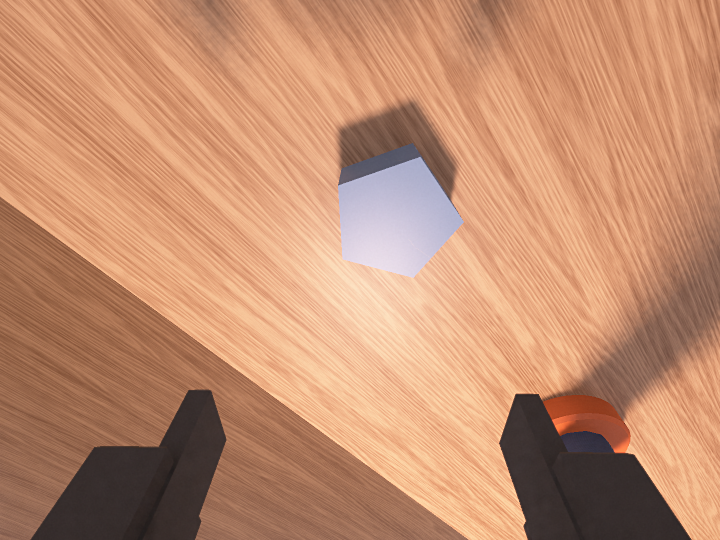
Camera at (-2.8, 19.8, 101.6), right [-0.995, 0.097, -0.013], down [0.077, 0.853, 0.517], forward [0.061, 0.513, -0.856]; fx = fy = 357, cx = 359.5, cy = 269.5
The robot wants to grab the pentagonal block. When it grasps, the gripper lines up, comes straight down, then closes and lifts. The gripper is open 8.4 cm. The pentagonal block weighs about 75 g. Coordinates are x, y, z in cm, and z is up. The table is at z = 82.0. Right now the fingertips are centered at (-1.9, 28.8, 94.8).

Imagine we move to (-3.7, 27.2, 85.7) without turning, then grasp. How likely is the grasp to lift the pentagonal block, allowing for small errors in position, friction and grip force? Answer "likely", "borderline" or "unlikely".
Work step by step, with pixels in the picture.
Open fingertips: (311, 229) and (484, 230)
Their height above the table: 3.7 cm
Way in: clear.
Between the pads: nothing. They close 0.7 cm short of it.
Answer: unlikely

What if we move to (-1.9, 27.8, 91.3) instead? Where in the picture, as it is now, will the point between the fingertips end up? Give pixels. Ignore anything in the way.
(360, 314)

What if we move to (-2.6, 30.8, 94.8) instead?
(390, 451)

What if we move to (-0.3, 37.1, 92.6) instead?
(343, 491)

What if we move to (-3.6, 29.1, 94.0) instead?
(416, 394)
